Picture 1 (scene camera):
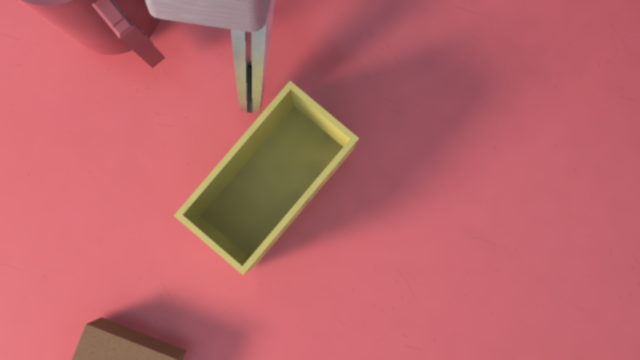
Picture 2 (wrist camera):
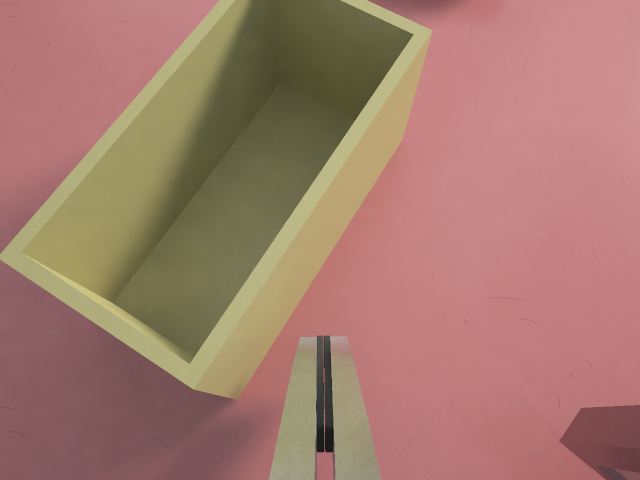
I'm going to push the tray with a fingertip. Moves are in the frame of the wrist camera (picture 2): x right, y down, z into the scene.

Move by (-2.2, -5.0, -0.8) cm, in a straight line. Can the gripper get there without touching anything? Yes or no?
No

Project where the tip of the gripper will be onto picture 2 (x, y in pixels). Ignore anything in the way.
(248, 184)

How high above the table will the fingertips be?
4.1 cm
